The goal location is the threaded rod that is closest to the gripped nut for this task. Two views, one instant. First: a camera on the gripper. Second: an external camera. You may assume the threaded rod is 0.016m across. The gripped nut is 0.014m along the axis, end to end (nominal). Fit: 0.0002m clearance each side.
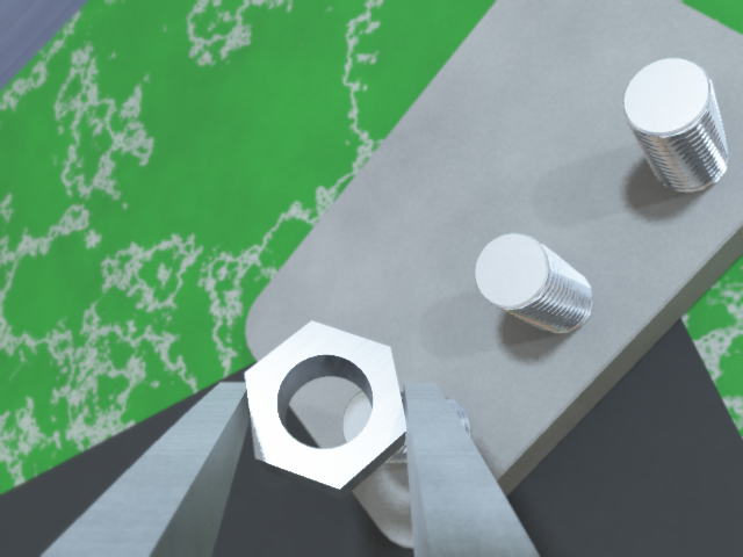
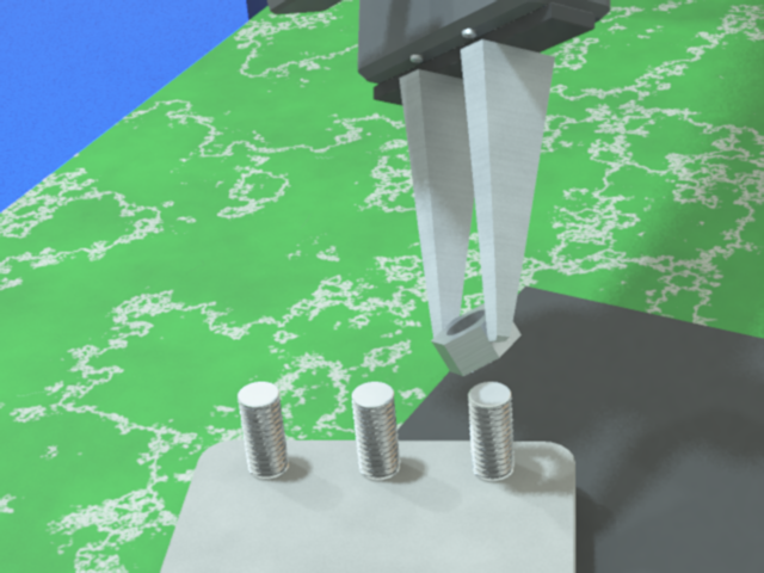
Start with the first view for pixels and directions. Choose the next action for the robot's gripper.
Swing the gripped nut's rear end 13° toward the bottom of the picture and 30° to the far side, pivoting on its leading end. Move the gripped nut 0.7 mm to the far side. Then push it straight on.
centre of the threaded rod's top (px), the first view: [372, 424]
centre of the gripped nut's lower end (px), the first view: [329, 418]
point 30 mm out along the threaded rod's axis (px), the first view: [284, 417]
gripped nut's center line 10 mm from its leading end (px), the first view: [326, 405]
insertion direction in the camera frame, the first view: [0.51, 0.21, 0.84]
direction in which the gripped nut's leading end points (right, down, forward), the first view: [0.00, 0.41, 0.91]
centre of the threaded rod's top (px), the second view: [489, 393]
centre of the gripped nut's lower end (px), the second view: [485, 354]
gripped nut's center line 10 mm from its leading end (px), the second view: [471, 330]
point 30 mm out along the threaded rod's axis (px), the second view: [486, 324]
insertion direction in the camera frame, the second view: [0.08, 0.85, 0.52]
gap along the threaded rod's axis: 17.1 mm
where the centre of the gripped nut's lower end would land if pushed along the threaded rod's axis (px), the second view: [487, 393]
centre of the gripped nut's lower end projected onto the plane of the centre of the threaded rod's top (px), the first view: [375, 422]
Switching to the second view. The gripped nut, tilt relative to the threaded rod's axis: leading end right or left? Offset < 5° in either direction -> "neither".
right
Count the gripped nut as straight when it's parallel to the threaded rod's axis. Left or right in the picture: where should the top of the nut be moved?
Right
